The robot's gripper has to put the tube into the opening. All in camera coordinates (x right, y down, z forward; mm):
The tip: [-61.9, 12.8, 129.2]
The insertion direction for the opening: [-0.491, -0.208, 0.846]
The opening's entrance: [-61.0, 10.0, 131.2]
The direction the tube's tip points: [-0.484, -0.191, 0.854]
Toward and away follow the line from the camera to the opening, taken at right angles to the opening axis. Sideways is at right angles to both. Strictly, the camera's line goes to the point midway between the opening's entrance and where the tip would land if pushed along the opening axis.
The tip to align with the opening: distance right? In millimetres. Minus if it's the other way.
2
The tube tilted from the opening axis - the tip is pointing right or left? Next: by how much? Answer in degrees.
0°
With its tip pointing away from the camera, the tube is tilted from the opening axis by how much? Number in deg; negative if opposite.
1
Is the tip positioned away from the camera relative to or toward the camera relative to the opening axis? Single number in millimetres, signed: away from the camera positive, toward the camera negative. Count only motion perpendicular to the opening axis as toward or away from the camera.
2
